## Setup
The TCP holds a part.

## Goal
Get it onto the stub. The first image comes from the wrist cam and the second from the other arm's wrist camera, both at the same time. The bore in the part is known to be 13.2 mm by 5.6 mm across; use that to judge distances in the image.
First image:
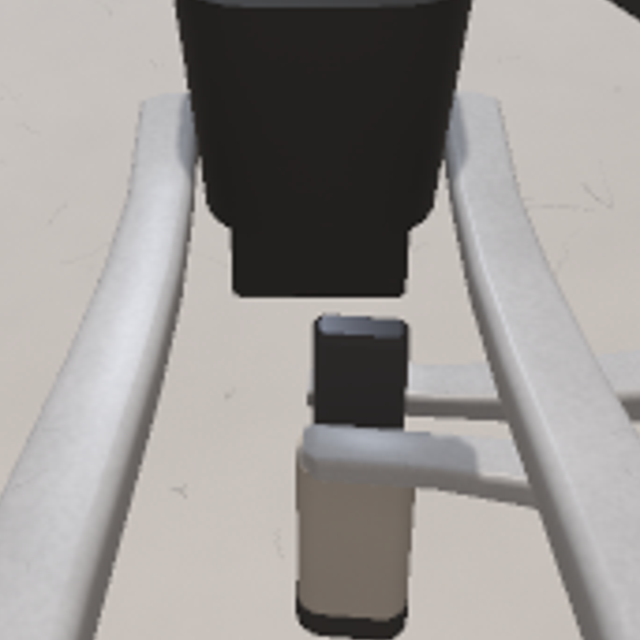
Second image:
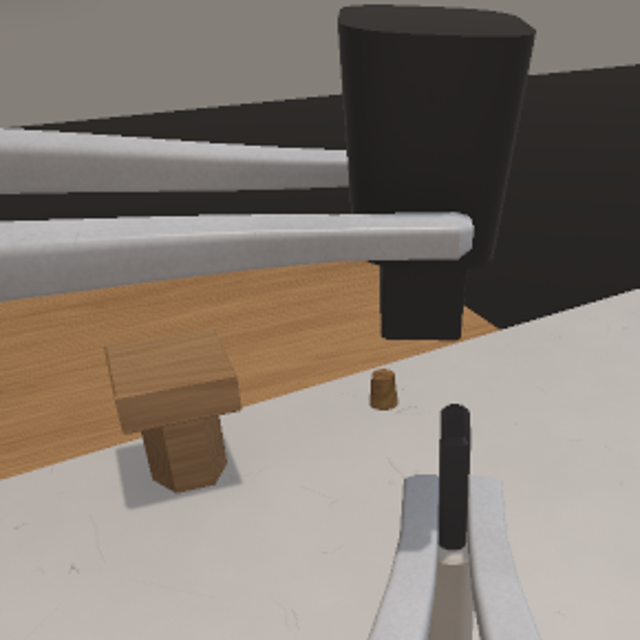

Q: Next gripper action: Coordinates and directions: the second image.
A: Tilt the part's rear end 3° left, pivoting on its leading end. Twist it 5° clockwise, as seen from its rear end. Move the part 7 mm right and 5 mm closer to the camera. Then slide it straight on.
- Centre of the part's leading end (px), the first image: (318, 262)
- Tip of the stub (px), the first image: (361, 325)
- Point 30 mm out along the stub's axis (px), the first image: (367, 151)
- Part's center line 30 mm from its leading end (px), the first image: (320, 54)
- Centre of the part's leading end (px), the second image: (417, 313)
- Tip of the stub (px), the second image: (455, 420)
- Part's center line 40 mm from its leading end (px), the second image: (432, 48)
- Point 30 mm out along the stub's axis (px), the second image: (460, 255)
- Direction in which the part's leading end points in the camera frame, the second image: [-0.04, 0.81, 0.58]
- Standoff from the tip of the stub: 18 mm
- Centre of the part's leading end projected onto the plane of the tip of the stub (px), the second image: (417, 403)
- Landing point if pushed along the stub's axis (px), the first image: (317, 362)
